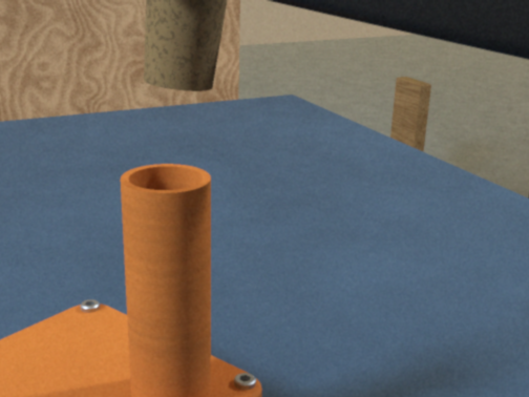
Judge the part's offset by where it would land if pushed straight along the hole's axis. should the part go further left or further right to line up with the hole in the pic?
further left
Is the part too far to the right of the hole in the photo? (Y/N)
Y
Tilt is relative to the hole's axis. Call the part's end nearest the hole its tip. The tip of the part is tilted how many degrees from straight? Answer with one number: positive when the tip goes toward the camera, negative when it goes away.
+2.1°
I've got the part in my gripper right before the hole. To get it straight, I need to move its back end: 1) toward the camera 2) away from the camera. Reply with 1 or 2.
1
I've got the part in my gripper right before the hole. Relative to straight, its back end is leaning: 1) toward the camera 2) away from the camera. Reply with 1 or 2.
2
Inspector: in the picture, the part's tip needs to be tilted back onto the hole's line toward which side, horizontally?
Right
